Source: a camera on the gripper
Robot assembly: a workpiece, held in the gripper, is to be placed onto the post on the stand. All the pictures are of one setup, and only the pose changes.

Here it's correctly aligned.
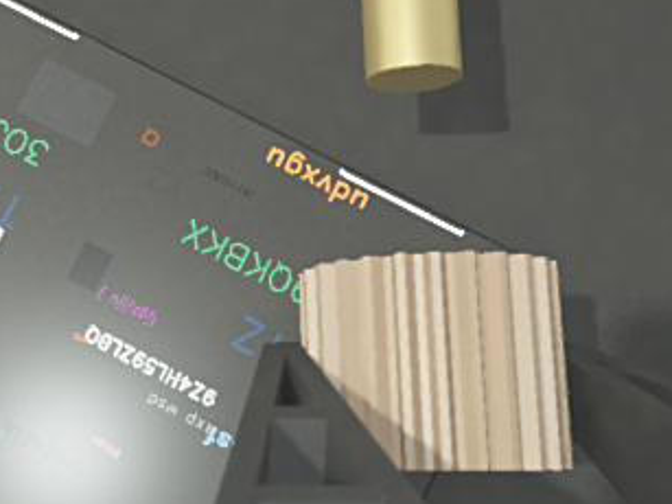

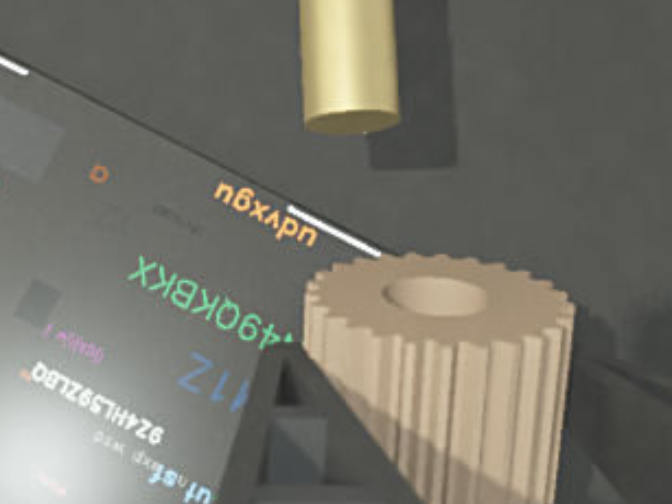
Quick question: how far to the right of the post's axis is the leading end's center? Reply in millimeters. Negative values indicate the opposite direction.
+6.8
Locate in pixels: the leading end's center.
[436, 295]
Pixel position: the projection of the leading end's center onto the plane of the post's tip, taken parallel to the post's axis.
[425, 109]
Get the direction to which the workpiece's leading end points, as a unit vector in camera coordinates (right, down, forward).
[-0.03, -0.95, -0.31]

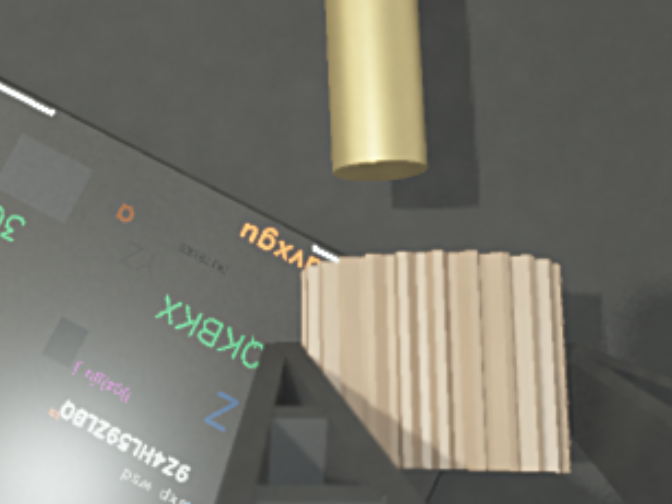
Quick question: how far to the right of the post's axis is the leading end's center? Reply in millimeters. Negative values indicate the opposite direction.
+3.9
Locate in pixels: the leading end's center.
[427, 271]
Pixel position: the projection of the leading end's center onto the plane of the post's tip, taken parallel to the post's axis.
[420, 162]
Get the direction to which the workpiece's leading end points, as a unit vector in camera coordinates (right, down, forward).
[0.03, -0.98, 0.19]
